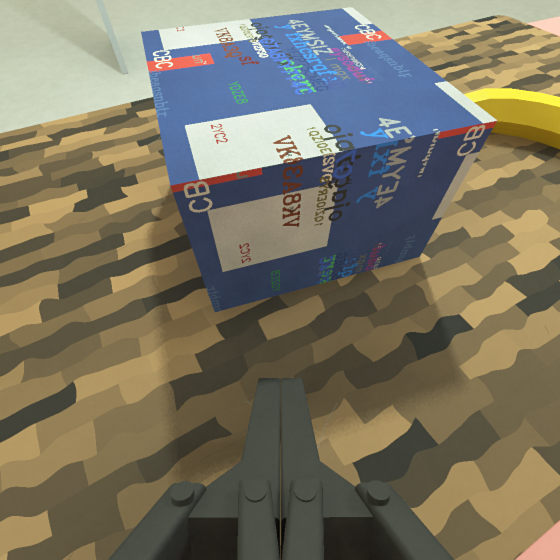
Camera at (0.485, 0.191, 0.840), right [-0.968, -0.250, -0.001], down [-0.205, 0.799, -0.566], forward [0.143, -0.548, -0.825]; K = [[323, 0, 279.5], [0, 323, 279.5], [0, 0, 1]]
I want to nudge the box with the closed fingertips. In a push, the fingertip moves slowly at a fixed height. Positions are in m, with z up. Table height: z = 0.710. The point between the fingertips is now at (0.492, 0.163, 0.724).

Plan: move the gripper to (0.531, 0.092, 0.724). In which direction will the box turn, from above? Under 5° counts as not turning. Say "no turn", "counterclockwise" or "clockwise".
clockwise

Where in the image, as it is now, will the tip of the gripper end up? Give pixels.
(239, 233)

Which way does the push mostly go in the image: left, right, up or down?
up

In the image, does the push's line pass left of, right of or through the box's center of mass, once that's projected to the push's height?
Left of it
